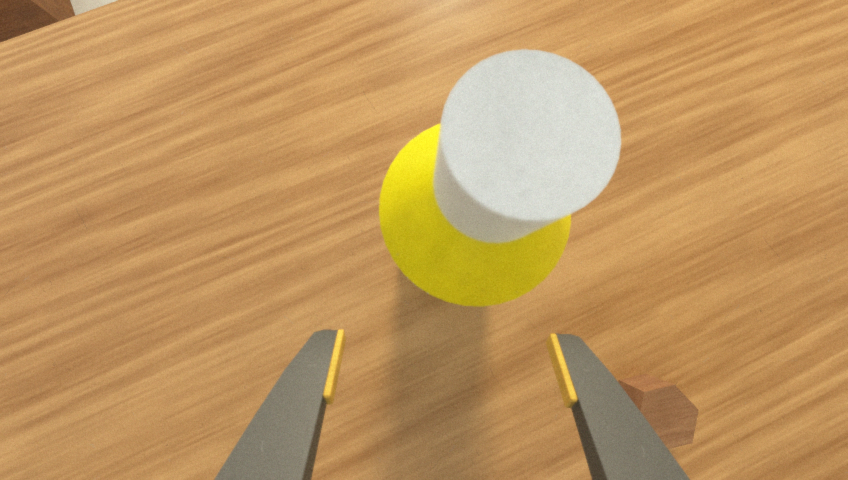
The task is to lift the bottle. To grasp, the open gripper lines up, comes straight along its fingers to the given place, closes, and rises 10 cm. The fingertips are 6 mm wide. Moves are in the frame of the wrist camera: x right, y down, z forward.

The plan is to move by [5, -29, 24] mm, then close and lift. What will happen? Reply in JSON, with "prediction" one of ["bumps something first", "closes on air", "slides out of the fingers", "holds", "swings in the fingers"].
{"prediction": "holds"}

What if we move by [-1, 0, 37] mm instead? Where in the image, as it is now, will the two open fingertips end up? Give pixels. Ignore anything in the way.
[362, 310] and [515, 313]

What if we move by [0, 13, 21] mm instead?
[357, 351] and [528, 354]

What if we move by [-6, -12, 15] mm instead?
[338, 293] and [517, 296]

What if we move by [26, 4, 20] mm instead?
[421, 329] and [593, 332]

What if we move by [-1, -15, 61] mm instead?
[370, 273] and [502, 275]

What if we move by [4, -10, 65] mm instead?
[380, 280] and [509, 282]

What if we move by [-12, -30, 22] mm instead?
[328, 246] and [498, 250]

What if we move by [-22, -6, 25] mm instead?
[307, 301] and [473, 304]
